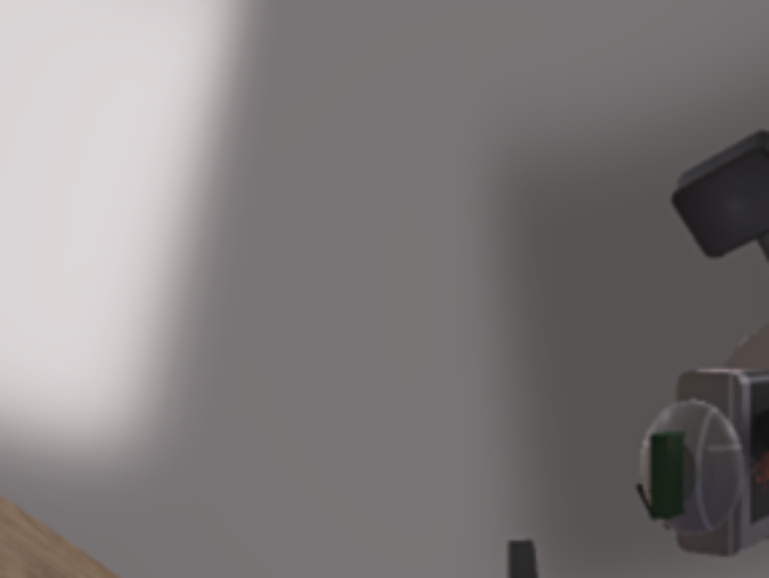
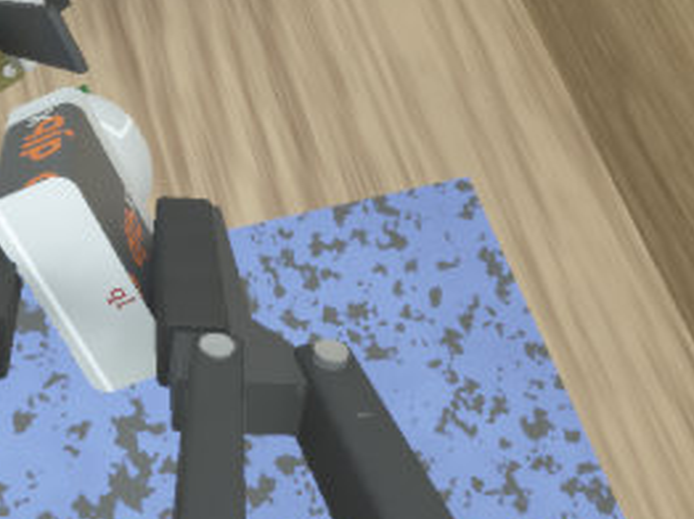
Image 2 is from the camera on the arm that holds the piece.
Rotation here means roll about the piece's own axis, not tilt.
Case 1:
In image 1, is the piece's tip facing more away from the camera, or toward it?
toward

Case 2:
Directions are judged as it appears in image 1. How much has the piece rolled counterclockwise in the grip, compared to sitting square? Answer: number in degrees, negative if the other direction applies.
-29
